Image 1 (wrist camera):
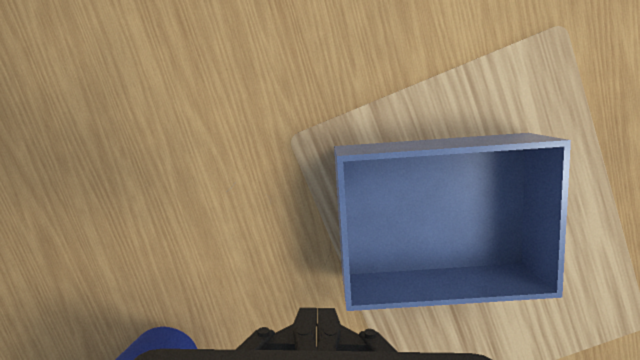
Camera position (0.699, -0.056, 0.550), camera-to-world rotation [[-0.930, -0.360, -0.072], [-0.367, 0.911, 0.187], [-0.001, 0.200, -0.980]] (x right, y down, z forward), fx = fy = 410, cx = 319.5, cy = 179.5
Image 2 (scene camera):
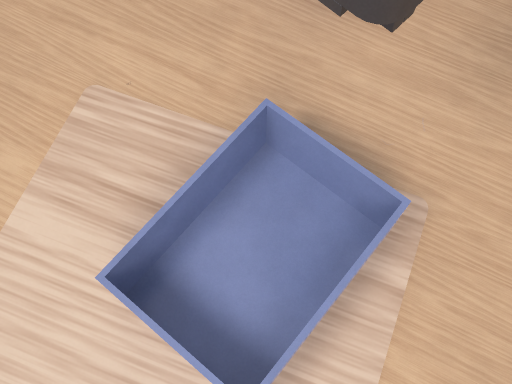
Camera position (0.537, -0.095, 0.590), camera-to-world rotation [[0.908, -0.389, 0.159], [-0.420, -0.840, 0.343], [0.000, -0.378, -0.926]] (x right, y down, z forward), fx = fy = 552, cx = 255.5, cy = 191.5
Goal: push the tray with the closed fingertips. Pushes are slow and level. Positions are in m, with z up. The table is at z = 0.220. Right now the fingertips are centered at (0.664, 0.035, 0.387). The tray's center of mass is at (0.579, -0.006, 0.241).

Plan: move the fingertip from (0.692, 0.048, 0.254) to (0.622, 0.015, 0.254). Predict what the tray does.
It slides along with almost no turn.
